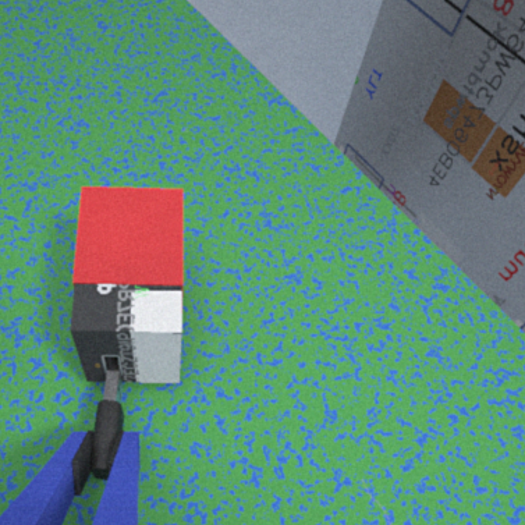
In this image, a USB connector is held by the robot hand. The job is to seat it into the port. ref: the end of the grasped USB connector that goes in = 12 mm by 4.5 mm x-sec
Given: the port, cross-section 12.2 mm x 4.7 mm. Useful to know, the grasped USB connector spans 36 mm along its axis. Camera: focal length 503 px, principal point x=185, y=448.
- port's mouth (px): x=112, y=365
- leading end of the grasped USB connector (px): x=115, y=378
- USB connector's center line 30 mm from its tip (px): x=105, y=456
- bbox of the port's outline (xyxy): [103, 356, 121, 374]
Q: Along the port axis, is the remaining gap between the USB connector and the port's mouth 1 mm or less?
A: yes
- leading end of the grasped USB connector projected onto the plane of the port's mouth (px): x=115, y=377
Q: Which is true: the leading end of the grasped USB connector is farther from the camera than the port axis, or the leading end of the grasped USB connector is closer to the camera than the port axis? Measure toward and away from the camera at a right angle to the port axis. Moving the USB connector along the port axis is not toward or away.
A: farther
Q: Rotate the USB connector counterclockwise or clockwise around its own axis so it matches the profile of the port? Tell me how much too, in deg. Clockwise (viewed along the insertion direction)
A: clockwise, 2°
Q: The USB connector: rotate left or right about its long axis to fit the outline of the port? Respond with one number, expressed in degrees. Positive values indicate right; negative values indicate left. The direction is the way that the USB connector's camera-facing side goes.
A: 2
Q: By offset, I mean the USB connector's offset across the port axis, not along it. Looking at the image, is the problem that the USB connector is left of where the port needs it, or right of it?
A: It's right of it.
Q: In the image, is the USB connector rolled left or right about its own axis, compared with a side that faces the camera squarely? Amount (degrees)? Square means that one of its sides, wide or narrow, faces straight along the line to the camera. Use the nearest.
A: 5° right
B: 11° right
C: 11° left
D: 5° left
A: C
